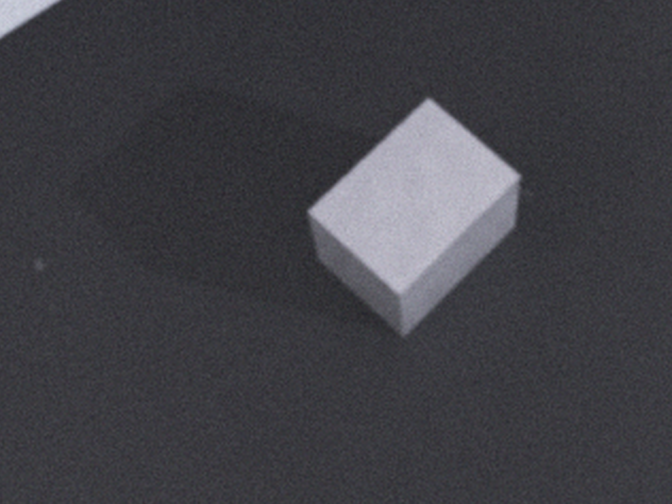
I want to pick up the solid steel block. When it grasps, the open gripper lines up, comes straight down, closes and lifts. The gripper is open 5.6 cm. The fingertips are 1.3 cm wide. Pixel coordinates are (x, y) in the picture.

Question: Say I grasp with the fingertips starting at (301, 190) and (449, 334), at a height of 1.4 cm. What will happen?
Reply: It's held firmly, and lifts cleanly.
